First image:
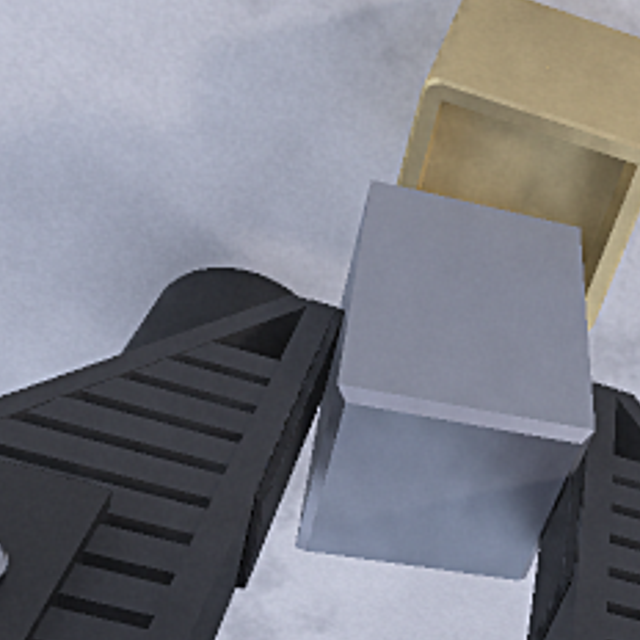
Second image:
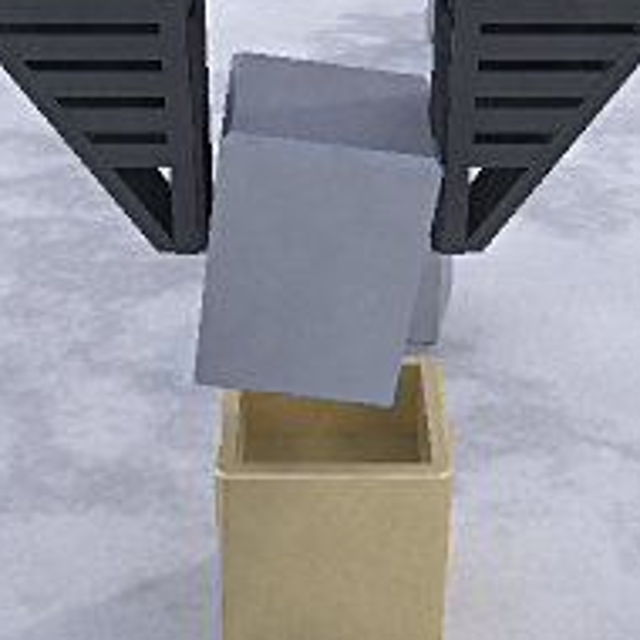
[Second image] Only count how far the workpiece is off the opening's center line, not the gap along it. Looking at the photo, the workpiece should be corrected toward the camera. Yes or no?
No
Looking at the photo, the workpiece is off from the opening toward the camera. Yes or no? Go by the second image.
Yes
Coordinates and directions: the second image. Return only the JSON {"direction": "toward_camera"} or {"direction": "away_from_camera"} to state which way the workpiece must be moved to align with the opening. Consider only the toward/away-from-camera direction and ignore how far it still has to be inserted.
{"direction": "away_from_camera"}
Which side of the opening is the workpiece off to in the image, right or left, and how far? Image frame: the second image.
Left, 3.9 mm
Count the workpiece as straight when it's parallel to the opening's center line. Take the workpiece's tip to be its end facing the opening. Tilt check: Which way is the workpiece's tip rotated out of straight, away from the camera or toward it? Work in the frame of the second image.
The tip is rotated 4.1° away from the camera.
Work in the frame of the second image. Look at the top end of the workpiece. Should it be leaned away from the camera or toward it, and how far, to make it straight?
Away from the camera, 4.1 degrees
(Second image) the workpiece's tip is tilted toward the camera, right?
no
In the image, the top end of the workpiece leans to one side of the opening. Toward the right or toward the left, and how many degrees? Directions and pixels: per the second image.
Toward the right, 8.1°
